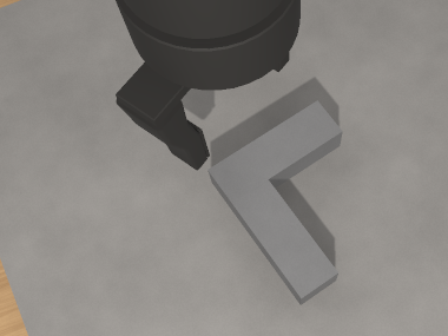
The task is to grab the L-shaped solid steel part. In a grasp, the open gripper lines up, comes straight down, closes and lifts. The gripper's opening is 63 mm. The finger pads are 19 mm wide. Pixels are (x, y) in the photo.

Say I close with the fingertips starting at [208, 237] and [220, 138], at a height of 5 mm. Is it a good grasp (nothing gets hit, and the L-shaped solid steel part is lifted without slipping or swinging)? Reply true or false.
false
